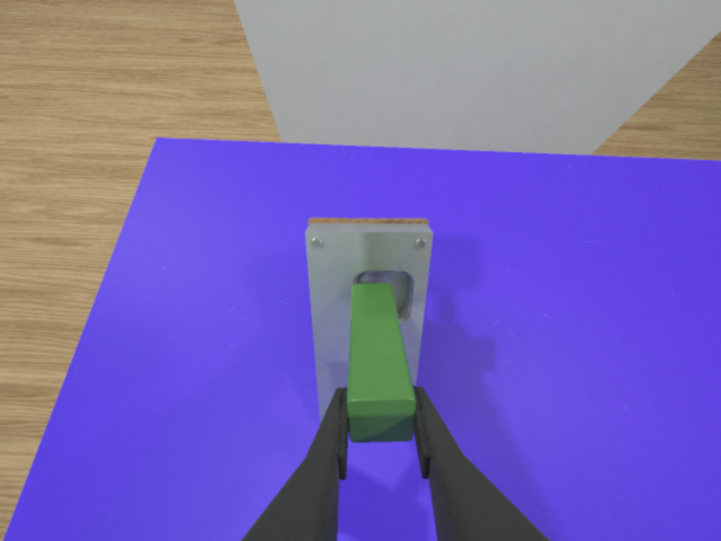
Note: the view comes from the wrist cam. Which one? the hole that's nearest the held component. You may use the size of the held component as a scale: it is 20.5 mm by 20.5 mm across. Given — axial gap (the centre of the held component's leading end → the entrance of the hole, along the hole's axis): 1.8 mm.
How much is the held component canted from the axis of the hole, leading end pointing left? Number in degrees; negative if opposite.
0
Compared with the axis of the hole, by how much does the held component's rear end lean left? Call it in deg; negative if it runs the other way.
0
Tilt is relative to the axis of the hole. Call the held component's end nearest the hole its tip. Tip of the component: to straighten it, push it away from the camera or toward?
Away
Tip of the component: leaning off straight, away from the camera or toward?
Toward
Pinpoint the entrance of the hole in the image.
[382, 298]
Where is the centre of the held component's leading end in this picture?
[371, 300]
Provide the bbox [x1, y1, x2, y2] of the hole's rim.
[355, 273, 411, 320]
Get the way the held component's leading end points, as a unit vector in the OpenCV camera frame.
[-0.01, -0.45, 0.89]
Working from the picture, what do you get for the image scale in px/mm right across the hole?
1.9
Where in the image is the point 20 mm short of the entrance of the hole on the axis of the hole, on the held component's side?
[385, 319]
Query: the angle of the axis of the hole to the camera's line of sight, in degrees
30
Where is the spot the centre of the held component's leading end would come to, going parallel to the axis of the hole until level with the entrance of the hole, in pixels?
[371, 298]
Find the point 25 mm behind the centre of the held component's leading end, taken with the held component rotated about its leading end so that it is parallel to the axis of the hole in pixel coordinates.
[373, 328]
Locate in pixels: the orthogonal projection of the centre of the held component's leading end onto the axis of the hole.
[383, 299]
